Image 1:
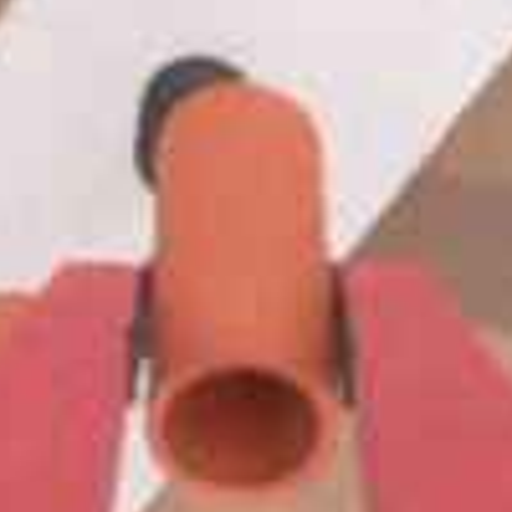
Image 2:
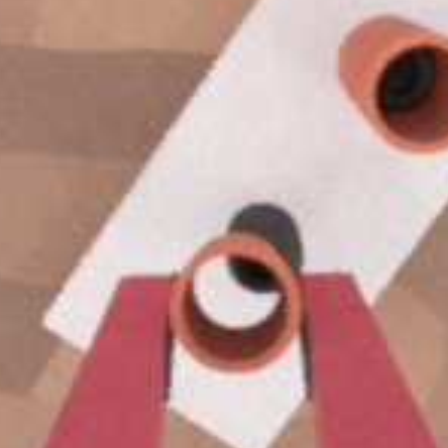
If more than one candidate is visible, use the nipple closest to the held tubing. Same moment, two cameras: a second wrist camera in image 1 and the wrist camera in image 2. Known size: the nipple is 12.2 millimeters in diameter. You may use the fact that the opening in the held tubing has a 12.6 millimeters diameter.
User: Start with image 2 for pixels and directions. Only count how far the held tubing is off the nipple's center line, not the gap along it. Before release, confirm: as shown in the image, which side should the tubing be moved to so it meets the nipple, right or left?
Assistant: Right
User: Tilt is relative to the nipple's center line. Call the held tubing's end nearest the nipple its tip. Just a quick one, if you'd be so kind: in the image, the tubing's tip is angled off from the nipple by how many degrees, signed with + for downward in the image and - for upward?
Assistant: +12°
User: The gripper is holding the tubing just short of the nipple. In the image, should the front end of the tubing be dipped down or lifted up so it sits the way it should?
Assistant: up
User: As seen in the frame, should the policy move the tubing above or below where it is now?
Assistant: Above
